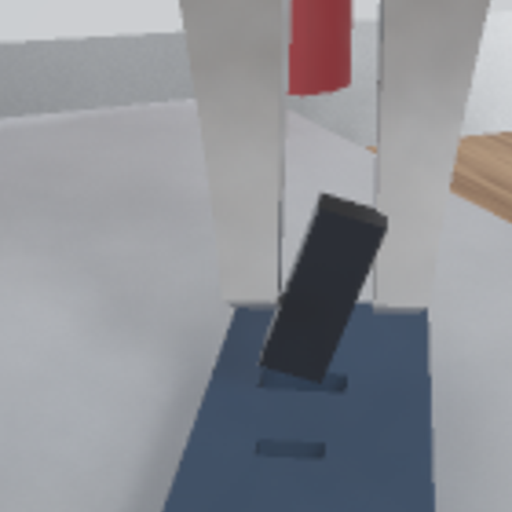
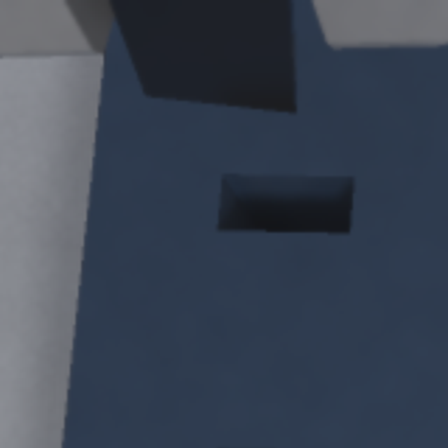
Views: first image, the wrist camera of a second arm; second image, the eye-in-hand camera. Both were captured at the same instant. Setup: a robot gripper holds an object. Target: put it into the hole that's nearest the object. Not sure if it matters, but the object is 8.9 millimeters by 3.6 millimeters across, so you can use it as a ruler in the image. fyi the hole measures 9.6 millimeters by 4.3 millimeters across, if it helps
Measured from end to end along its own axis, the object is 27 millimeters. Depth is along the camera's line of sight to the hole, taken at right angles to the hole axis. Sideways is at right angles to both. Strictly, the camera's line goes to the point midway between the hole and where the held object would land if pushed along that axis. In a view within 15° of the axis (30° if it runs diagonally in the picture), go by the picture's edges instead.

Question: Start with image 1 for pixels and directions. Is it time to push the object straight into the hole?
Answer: No. Swing the object's top 16 deg left and 15 deg to the far side, pivoting on its tip. Twist it 3 deg clockwise, as seen from its top. Move the object 2 mm to the near side. Then guide it straight in.
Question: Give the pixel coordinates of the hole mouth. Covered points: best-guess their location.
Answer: (290, 449)
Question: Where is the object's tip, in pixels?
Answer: (291, 366)
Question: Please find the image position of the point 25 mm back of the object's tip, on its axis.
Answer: (349, 221)
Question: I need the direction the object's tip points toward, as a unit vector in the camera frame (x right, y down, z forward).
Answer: [-0.29, 0.78, 0.55]
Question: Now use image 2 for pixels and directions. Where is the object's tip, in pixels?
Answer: (221, 74)
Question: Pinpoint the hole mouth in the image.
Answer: (285, 203)
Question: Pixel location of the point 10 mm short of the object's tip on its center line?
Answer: (207, 4)
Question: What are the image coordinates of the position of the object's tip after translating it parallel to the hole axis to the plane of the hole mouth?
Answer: (284, 180)
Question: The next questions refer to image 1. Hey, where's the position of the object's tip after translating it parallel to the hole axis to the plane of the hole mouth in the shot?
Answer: (290, 442)
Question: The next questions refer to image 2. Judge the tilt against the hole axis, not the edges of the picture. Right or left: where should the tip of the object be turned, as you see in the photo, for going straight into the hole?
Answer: right
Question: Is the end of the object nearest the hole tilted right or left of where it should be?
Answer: left
